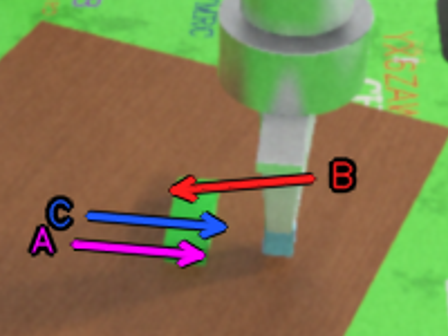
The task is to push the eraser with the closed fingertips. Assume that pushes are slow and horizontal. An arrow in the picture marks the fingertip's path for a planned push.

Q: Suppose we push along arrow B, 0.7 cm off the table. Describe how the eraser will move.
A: It slides, and turns counterclockwise by about 45° (seen from above).
